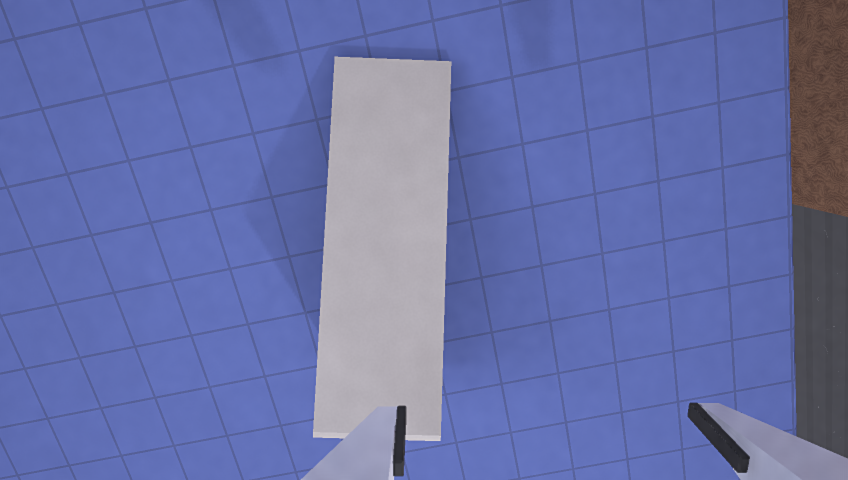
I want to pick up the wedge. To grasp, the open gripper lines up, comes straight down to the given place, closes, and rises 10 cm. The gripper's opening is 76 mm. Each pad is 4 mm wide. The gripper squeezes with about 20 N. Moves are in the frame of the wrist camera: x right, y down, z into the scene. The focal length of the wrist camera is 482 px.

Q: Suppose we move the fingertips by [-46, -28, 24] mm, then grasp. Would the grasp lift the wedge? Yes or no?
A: No

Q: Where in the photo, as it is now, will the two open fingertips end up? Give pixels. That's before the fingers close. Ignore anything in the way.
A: [266, 296] and [503, 294]

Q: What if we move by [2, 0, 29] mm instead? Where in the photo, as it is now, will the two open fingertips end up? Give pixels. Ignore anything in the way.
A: [416, 380] and [645, 377]

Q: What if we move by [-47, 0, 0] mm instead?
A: [233, 411] and [514, 408]
